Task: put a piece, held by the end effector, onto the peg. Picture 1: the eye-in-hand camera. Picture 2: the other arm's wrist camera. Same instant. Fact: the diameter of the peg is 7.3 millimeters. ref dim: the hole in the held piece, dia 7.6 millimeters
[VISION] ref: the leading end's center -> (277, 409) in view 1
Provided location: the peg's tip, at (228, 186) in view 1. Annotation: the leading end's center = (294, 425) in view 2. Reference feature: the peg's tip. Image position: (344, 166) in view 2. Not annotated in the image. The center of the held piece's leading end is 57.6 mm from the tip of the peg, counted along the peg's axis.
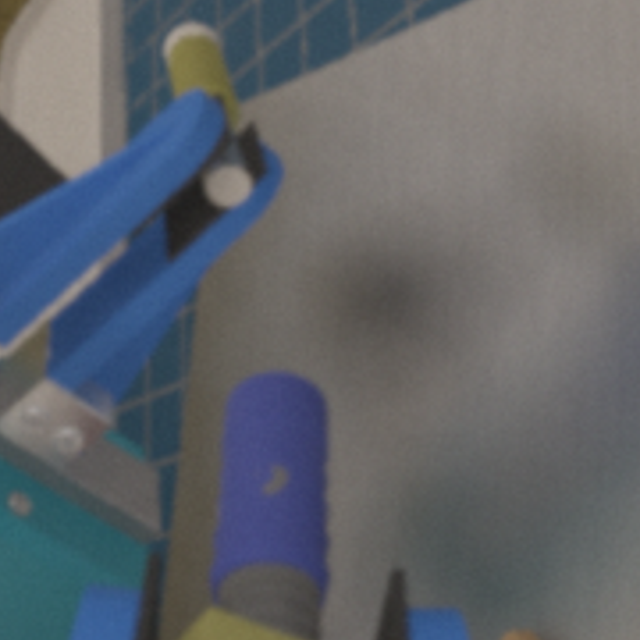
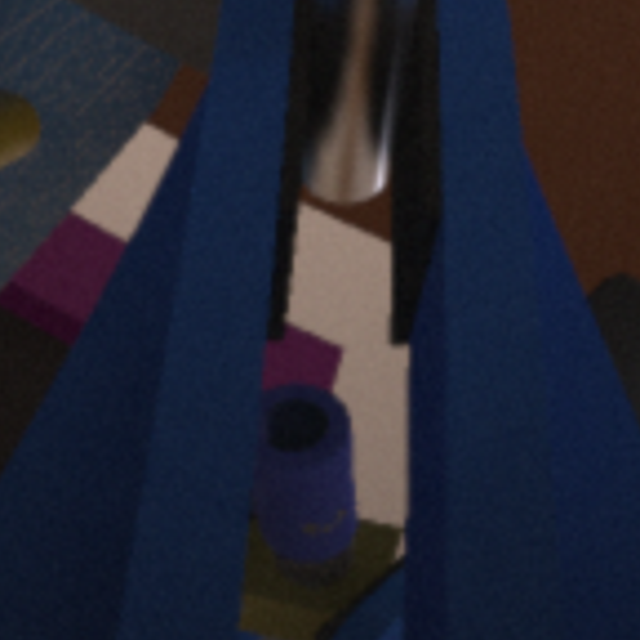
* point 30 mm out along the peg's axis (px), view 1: (253, 275)
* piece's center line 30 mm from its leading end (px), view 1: (269, 589)
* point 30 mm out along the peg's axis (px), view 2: (324, 311)
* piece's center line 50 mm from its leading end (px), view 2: (317, 576)
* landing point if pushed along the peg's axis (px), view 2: (321, 194)
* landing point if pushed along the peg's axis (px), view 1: (224, 204)
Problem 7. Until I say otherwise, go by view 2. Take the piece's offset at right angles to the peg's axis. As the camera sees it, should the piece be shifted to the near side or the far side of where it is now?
the far side
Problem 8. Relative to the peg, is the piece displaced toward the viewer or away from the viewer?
Toward the viewer
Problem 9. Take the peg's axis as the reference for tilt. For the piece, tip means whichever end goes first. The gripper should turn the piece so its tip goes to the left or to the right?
So the tip goes to the right.
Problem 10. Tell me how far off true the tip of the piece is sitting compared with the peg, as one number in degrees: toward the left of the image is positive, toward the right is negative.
6°
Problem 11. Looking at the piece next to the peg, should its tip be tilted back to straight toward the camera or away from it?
Its tip should be tilted back toward the camera.
